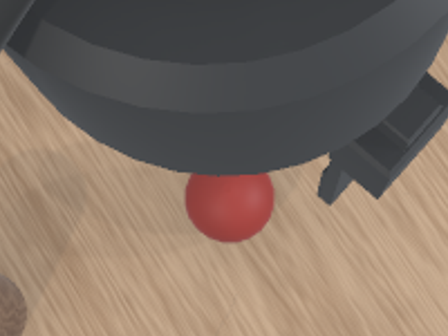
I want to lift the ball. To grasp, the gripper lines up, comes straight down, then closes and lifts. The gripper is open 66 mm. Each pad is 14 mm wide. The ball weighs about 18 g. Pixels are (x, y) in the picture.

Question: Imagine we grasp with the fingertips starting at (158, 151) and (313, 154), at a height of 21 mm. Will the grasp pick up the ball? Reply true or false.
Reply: false
